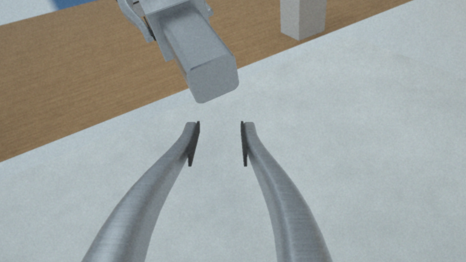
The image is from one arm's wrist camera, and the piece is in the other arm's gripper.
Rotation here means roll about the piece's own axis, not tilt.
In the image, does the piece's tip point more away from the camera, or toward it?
toward
